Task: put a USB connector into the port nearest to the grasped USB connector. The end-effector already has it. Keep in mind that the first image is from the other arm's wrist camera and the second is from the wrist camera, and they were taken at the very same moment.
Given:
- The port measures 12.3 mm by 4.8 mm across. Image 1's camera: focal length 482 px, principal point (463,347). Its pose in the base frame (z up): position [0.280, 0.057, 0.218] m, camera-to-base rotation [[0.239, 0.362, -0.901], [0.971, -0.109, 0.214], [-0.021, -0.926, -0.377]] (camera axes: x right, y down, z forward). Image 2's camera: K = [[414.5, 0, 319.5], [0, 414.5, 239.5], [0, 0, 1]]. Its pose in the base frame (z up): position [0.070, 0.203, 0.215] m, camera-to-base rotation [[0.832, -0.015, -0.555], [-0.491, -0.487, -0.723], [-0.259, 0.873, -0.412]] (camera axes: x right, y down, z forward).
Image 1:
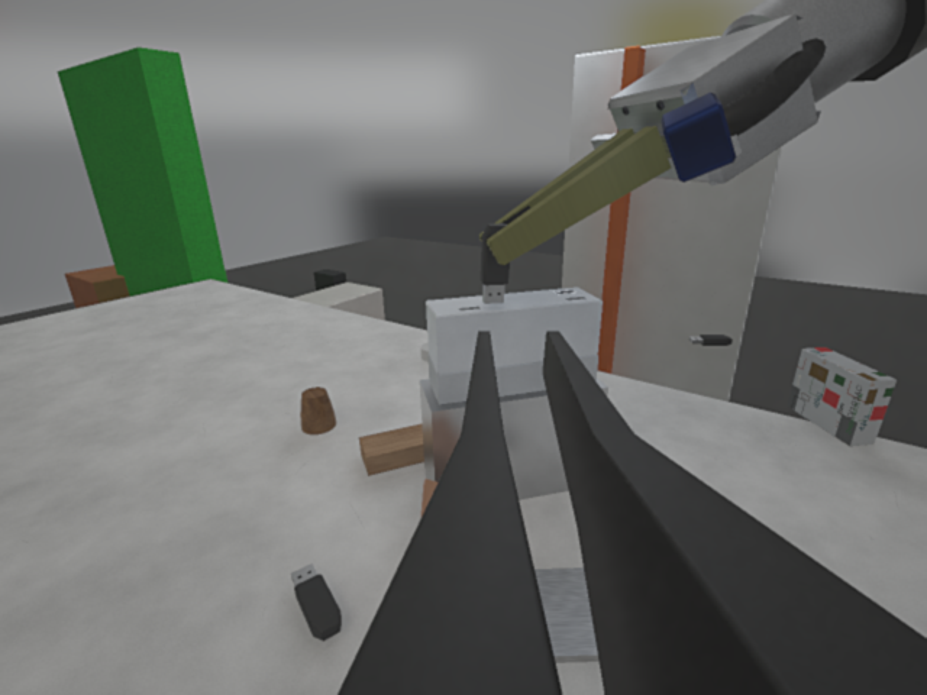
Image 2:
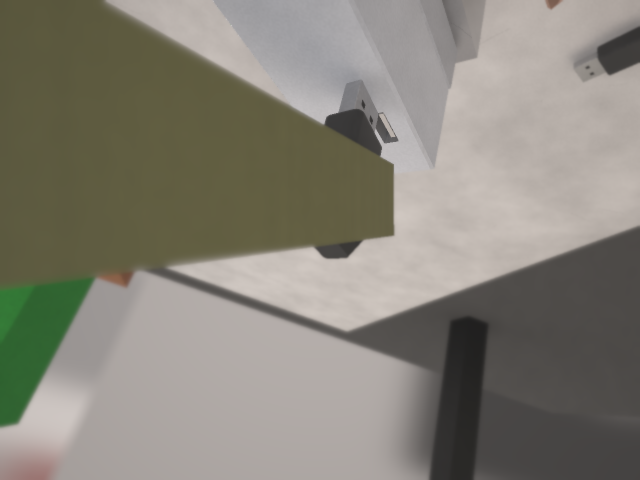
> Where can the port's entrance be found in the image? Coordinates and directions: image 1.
(469,308)

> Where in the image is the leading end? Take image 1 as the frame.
(493,302)

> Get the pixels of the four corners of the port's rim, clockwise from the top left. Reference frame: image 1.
(458,308), (478,306), (480,308), (460,310)

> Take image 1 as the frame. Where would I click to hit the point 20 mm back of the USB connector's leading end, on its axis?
(494,269)

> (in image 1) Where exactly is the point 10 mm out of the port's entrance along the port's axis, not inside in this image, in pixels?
(469,291)

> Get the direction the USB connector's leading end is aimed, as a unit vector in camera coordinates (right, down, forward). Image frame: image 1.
[-0.02, 0.90, 0.43]

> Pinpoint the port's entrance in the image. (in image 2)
(383,128)

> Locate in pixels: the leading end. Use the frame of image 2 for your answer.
(362,98)

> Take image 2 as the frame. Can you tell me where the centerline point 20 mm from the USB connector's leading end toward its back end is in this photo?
(349,157)

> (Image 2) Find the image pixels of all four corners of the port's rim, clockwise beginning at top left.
(367,115), (383,111), (399,141), (384,143)

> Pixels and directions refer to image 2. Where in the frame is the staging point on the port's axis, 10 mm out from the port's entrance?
(376,155)

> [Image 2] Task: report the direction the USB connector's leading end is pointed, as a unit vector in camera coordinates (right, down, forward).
[0.21, -0.86, 0.47]

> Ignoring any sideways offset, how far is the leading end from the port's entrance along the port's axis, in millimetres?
3 mm

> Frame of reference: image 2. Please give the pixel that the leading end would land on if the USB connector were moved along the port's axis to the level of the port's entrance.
(364,91)

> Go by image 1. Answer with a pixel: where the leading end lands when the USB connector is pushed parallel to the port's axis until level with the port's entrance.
(493,306)

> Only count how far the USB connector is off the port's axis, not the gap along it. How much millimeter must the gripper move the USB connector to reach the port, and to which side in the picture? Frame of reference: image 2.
8 mm to the right

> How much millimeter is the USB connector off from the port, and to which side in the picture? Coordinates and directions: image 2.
8 mm to the left

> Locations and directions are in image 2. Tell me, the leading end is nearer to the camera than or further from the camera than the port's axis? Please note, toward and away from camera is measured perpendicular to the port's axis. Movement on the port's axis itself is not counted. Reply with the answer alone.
Nearer

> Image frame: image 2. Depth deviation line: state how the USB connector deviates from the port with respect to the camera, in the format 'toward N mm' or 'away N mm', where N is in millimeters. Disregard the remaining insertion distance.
toward 12 mm

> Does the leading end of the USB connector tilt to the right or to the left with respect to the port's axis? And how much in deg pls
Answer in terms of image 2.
3 degrees left

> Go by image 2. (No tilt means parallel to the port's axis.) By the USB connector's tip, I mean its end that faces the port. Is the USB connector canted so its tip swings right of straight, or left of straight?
Left

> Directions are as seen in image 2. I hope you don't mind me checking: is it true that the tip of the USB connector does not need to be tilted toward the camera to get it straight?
No

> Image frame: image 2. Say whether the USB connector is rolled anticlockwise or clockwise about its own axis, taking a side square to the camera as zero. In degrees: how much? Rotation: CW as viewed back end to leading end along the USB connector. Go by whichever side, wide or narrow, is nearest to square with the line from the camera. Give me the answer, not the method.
33 degrees anticlockwise

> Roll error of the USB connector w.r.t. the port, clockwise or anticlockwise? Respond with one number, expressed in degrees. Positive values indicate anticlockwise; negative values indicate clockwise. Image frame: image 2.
-2

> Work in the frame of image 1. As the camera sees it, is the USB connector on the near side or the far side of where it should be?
the far side

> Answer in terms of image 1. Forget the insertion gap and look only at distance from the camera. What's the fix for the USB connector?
Move it toward the camera.
